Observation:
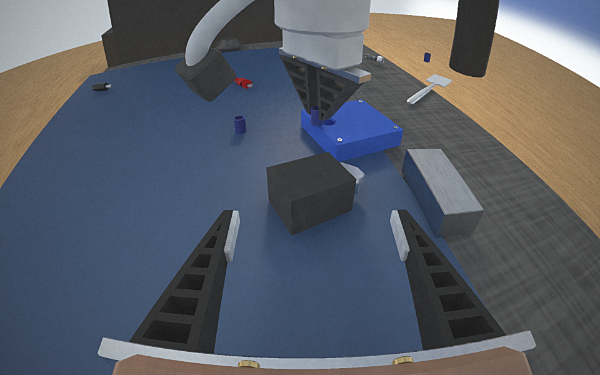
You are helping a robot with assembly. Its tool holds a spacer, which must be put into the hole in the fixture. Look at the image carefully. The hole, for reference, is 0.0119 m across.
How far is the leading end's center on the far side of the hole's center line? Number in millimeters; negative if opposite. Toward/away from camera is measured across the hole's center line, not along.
-9.4
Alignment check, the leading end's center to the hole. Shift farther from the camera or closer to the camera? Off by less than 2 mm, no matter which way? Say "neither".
Farther
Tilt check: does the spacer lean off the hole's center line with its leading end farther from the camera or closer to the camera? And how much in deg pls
0°
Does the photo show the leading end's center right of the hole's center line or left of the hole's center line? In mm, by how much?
Left, 10.1 mm
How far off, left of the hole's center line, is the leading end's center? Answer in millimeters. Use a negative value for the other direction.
10.1
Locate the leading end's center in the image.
(316, 123)
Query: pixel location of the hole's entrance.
(328, 121)
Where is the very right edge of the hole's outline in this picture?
(334, 121)
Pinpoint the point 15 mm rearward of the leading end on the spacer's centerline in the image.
(317, 108)
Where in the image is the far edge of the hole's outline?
(328, 118)
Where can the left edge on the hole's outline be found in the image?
(321, 121)
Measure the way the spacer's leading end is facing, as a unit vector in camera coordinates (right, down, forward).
[-0.01, 0.77, 0.64]
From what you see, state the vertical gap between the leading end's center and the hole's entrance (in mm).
2.6 mm
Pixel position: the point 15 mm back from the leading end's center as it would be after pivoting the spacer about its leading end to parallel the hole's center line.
(317, 108)
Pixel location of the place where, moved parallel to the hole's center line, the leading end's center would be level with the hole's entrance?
(316, 125)
